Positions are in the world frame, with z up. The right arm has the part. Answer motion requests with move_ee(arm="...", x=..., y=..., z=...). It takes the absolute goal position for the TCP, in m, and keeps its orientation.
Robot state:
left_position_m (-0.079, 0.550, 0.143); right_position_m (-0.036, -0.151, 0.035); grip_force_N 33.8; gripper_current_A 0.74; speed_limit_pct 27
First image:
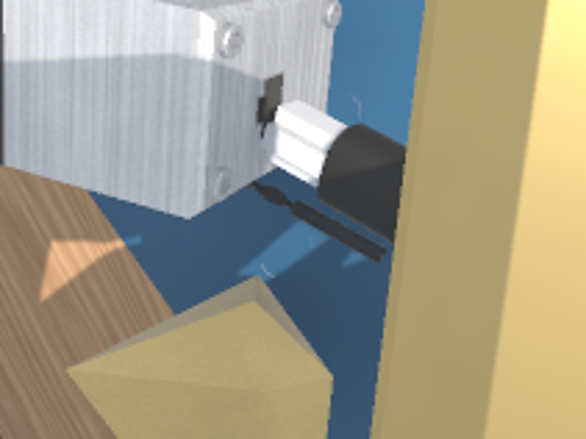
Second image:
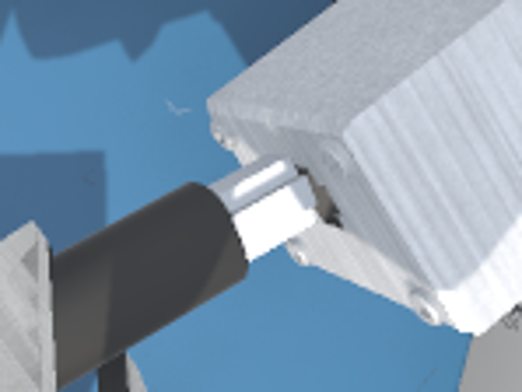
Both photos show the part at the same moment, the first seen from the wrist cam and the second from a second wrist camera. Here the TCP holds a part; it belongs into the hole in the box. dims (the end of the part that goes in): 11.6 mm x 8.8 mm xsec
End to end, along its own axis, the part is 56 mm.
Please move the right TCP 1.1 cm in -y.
move_ee(arm="right", x=-0.036, y=-0.162, z=0.035)
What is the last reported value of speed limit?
27%
